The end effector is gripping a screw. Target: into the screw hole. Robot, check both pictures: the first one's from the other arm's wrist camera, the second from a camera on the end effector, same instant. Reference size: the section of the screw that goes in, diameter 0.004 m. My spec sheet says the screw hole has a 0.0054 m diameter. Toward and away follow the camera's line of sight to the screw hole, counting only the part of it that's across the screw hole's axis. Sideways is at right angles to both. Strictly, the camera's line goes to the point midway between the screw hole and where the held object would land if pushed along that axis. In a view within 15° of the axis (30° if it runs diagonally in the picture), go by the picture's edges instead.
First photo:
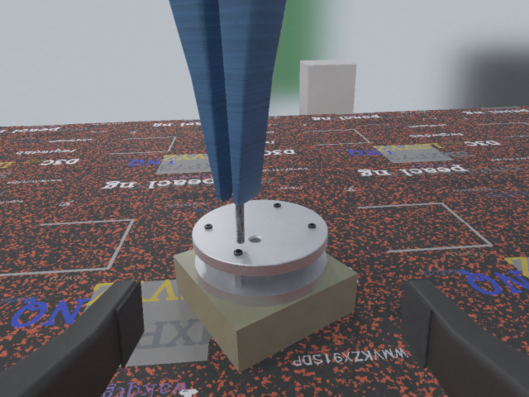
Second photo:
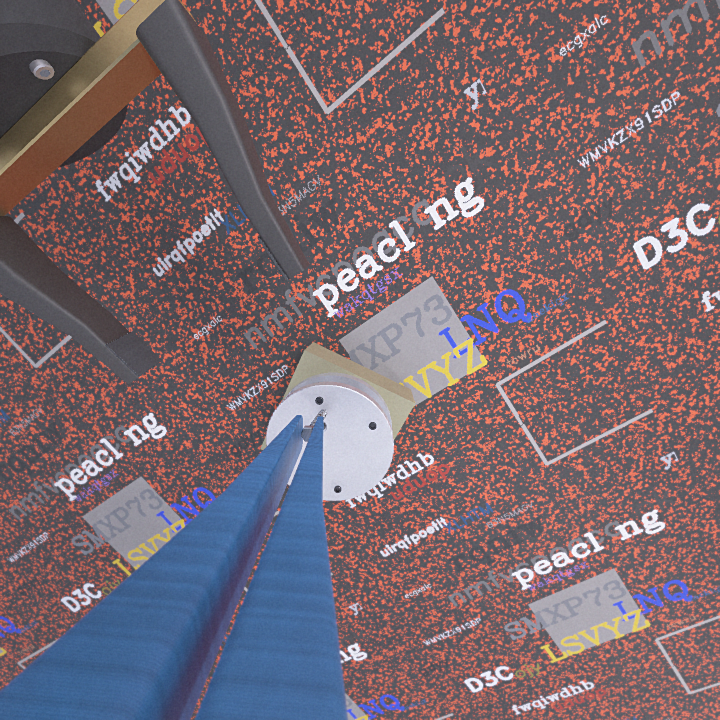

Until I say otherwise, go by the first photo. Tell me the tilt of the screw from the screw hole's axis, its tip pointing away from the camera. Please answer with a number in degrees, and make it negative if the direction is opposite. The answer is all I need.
5
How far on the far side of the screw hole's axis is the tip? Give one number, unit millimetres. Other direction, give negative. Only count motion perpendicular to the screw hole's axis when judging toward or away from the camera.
-6.1
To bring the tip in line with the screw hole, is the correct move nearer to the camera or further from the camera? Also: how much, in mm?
6.1 mm further
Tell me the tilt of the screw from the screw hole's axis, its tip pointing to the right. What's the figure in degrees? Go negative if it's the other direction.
-2
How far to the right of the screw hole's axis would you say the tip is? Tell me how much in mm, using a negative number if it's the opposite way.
-7.0
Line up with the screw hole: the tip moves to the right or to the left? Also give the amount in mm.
7.0 mm right
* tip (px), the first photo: (240, 241)
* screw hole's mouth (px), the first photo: (255, 239)
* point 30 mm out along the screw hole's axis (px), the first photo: (253, 178)
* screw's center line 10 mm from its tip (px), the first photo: (239, 222)
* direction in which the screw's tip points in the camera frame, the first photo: [-0.01, 0.88, 0.48]
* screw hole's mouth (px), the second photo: (320, 426)
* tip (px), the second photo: (323, 412)
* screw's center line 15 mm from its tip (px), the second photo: (315, 424)
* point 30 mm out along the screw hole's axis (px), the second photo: (306, 460)
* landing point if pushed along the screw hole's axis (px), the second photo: (324, 410)
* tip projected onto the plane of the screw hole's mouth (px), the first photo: (240, 246)
